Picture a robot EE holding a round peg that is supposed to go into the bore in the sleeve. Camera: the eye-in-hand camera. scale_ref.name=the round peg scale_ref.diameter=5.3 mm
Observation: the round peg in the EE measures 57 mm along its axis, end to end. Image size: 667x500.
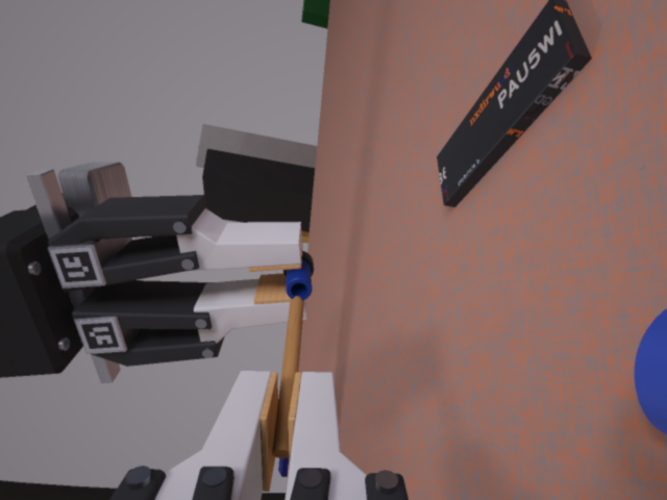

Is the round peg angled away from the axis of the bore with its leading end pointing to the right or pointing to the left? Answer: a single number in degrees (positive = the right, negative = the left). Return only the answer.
+5
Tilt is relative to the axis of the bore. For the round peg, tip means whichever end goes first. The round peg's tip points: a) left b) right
b
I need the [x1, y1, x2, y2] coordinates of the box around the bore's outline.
[290, 282, 307, 297]
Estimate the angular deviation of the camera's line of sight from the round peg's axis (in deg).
48
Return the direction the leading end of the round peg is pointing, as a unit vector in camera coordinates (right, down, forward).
[0.01, -0.66, 0.75]
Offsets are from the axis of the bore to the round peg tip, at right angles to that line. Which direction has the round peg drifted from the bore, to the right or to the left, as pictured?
It has drifted to the left.
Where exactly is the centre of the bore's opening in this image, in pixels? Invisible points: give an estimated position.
[299, 290]
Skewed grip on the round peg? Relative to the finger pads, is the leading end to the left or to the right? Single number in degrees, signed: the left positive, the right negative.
0
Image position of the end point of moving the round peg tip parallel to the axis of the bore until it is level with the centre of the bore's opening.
[297, 290]
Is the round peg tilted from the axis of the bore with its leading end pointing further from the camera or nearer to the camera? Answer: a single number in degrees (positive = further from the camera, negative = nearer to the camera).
-17
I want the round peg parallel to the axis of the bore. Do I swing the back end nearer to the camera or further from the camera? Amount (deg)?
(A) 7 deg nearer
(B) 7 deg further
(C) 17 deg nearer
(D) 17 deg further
C
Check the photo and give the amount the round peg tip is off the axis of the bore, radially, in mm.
0.7
